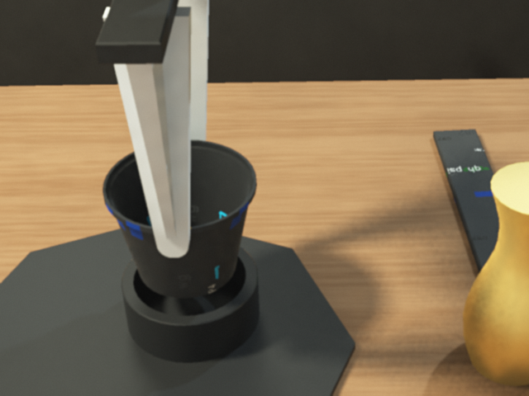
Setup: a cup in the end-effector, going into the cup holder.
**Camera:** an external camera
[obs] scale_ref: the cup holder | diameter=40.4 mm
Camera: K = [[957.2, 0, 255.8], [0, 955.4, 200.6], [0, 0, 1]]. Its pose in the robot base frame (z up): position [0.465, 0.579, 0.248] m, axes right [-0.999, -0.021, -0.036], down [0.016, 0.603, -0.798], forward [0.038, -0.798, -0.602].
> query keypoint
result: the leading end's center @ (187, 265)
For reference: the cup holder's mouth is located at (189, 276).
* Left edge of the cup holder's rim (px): (133, 282)
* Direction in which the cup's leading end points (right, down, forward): [0.03, 0.80, 0.60]
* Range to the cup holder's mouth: 34.4 cm
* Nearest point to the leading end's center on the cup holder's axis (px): (189, 272)
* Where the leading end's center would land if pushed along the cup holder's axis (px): (188, 269)
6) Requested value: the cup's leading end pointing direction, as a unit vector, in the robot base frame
[0.01, 0.00, -1.00]
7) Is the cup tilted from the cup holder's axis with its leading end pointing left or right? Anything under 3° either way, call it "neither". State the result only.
neither
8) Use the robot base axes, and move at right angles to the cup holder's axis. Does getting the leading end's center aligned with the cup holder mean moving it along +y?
Yes
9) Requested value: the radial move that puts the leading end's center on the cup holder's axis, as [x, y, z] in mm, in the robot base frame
[-0.8, 3.8, 0.0]
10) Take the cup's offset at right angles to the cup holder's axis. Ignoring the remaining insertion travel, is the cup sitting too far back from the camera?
Yes.
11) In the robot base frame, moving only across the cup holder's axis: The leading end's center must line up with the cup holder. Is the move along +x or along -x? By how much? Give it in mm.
0.8 mm -x
